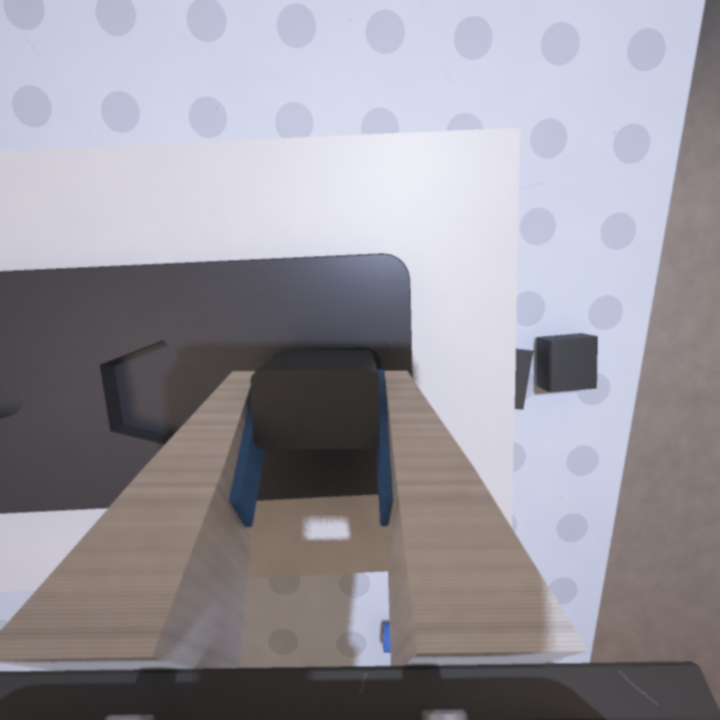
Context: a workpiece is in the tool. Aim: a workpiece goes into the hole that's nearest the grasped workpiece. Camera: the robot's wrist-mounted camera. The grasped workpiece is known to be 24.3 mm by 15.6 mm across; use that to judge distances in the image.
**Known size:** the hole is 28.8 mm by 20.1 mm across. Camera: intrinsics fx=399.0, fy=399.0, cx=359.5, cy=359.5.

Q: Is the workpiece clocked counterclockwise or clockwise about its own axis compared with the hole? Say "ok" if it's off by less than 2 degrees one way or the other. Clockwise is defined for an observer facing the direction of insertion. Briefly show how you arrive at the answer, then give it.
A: Across its leading end, its midline runs from (277, 380) to (373, 380)
Matched to the hole, that would run from (277, 382) to (373, 377)
So it's rolled about 3° clockwise
Final answer: clockwise
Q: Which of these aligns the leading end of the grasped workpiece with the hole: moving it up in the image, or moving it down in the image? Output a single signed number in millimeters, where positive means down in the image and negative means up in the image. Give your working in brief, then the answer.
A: Leading end at (325, 380), hole at (326, 387)
Gap along the axis ≈ 1.3 mm
Pushed straight in, it lands at (325, 379)
Its miss has a component of 8.5 px up in the image
Scale that way ≈ 3.78 px/mm
Offset = 8.5 / 3.78 = 2.2 mm
Final answer: 2.2
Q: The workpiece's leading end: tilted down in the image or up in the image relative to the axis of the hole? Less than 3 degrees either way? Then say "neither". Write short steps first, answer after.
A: Leading end at (325, 380)
20 mm back along its center line: (318, 401)
If it were straight, that would be at (318, 401)
The difference has a component of 0.0 px up in the image
At about 4.72 px/mm, that's 0.0 / 4.72 = 0.0 mm
Its tail end leans asin(0.0 / 20) = 0° that way
Final answer: neither
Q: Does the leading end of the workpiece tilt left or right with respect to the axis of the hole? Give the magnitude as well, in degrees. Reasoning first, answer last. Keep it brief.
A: Leading end at (325, 380)
20 mm back along its center line: (318, 401)
If it were straight, that would be at (318, 401)
The difference has a component of 0.0 px right
At about 4.89 px/mm, that's 0.0 / 4.89 = 0.0 mm
Its tail end leans asin(0.0 / 20) = 0° that way
Final answer: 0 degrees
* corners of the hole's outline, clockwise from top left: (267, 351), (380, 346), (383, 422), (273, 427)
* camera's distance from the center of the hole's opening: 10.4 cm
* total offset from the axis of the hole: 2.3 mm
